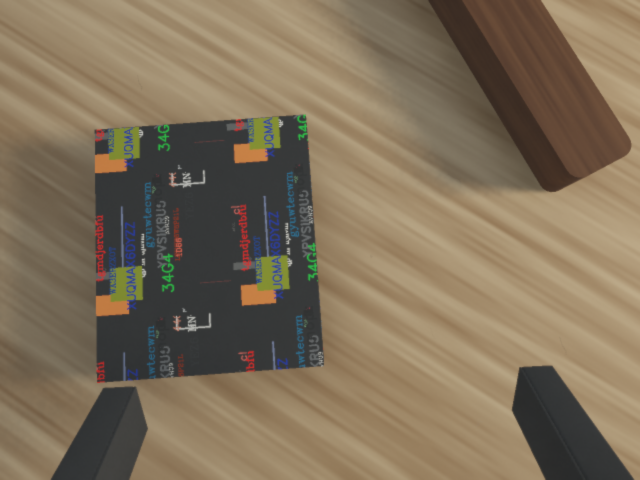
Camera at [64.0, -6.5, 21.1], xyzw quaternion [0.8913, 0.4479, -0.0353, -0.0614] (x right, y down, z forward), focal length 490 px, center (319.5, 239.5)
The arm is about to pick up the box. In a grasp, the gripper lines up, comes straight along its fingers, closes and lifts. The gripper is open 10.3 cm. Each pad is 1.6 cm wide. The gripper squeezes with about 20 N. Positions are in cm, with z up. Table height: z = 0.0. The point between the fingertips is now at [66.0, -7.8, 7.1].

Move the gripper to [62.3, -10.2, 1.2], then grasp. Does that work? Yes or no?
Yes
